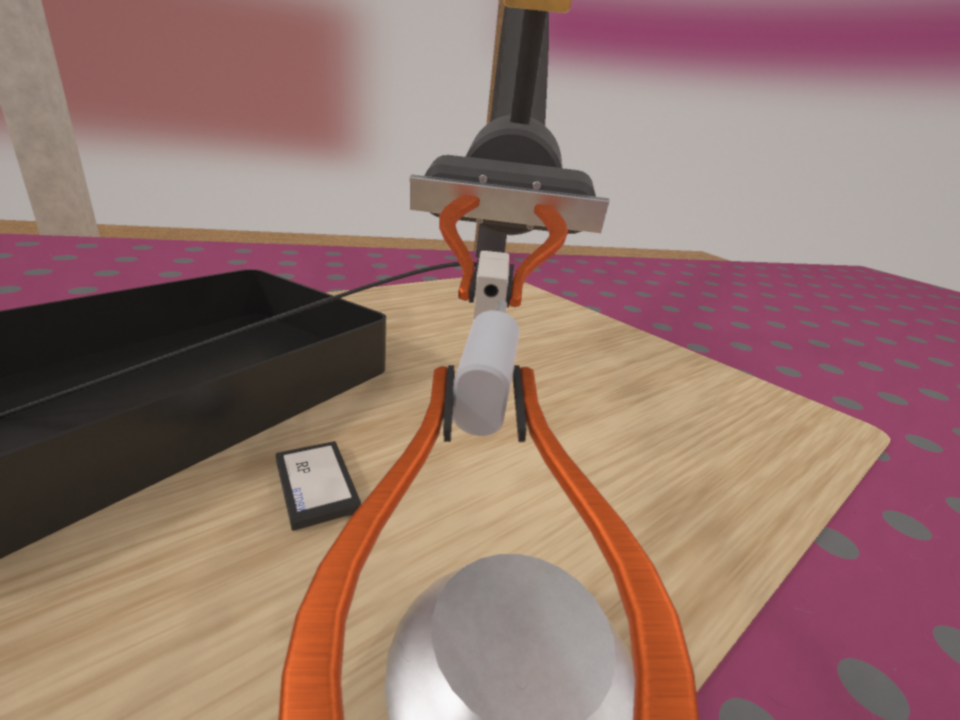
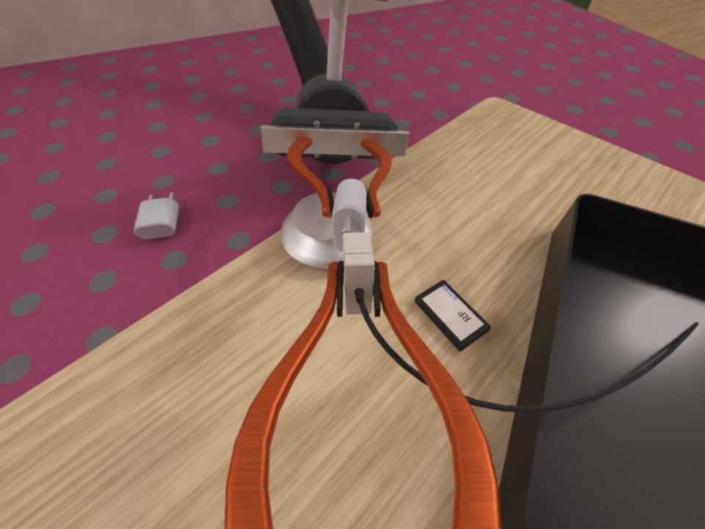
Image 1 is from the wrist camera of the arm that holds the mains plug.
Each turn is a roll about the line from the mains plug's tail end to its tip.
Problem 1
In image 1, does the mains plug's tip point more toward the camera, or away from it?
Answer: Away

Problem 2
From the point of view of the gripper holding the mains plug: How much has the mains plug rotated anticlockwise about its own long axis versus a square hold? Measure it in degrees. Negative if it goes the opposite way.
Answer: -5.2

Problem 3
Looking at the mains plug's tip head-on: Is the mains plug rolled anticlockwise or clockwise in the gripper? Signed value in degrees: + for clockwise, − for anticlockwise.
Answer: -5.2

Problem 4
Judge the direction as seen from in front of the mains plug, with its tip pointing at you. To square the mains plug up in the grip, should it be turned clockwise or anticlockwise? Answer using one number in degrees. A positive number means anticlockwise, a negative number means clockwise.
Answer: -5.2

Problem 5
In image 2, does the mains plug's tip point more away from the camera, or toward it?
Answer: Toward

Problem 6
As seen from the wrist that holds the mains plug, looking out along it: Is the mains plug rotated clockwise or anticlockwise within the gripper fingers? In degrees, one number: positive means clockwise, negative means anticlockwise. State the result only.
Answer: 5.2
